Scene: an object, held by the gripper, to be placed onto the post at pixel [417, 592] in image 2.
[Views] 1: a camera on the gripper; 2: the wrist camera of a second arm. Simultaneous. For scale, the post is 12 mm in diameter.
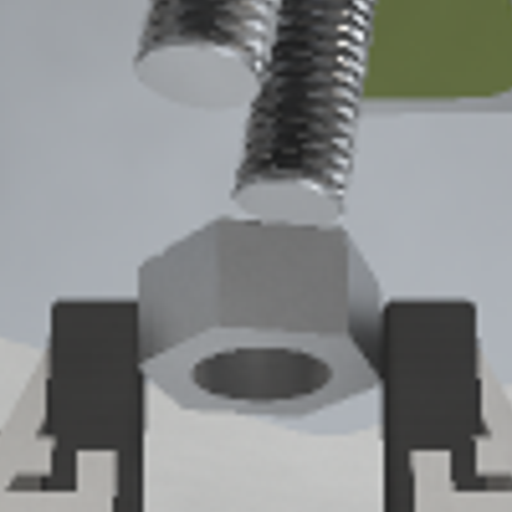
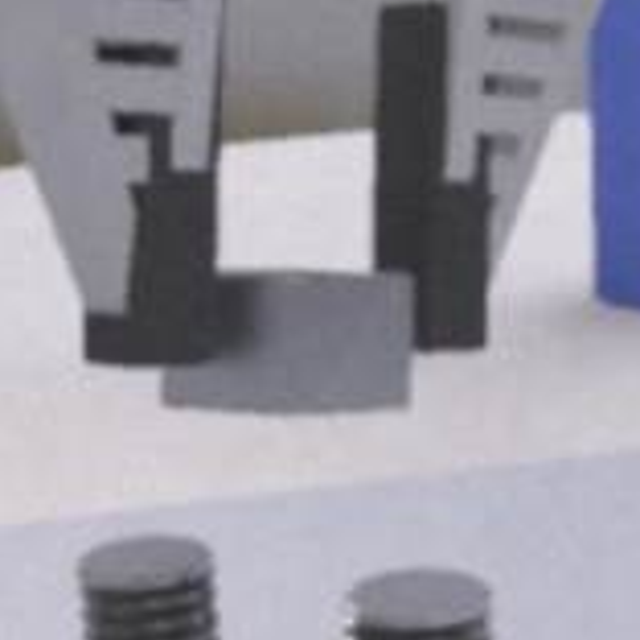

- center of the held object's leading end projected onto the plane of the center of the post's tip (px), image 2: (294,558)
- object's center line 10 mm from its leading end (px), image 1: (261,373)
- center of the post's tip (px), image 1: (288,205)

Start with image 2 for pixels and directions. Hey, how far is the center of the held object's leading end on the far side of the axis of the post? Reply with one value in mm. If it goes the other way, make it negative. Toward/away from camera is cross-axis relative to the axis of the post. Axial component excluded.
9.5

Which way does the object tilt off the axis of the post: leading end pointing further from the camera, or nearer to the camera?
nearer

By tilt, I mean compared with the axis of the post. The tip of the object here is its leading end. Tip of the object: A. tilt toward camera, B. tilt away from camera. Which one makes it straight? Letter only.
B
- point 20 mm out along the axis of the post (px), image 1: (257,389)

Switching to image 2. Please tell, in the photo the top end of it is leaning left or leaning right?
right

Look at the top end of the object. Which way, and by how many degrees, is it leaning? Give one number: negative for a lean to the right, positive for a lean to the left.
-4°
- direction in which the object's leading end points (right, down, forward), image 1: [0.00, -0.93, 0.36]
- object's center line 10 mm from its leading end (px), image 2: (287,275)
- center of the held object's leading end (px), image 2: (284,401)
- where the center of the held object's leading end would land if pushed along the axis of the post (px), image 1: (283,144)
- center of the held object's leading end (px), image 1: (261,271)
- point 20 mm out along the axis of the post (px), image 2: (406,337)
